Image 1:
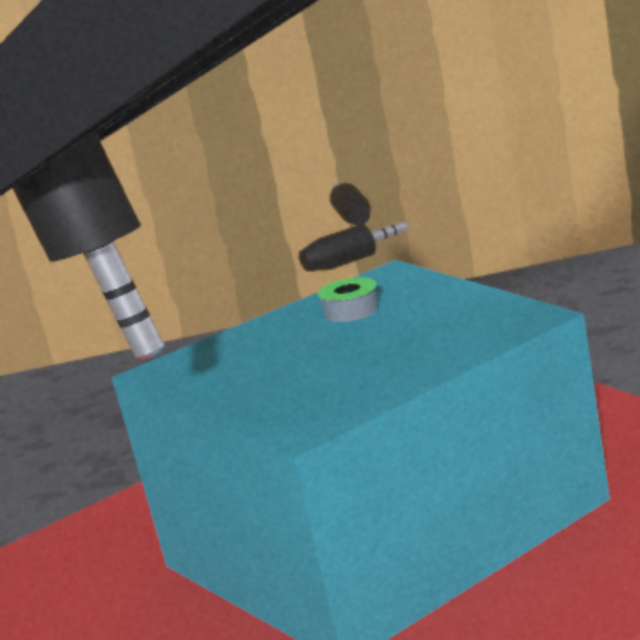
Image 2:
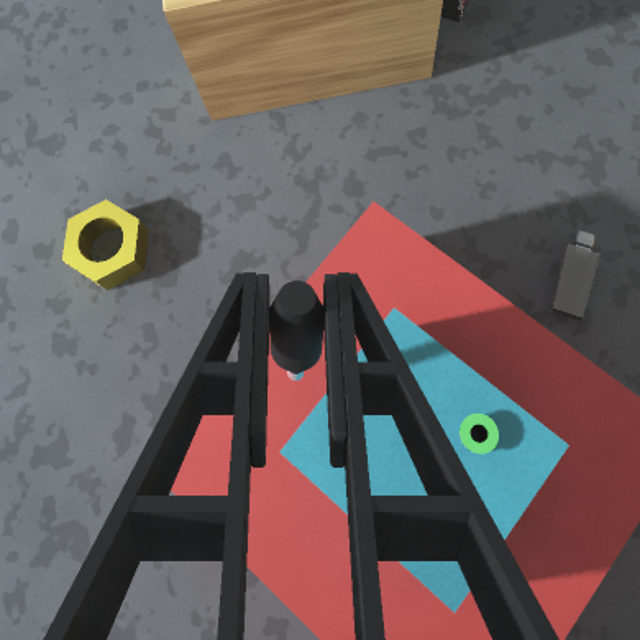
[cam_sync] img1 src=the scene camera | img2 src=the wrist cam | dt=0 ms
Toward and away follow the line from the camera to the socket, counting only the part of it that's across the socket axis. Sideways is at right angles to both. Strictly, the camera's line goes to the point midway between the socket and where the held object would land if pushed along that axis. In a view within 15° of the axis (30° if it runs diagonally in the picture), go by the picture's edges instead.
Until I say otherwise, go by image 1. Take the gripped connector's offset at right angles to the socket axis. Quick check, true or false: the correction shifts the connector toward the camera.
False
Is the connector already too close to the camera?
Yes
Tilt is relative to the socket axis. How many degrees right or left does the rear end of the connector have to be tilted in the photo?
11° right.
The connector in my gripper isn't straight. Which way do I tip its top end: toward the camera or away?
Toward the camera.
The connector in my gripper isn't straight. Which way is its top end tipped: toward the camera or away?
Away from the camera.
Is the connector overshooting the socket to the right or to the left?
left
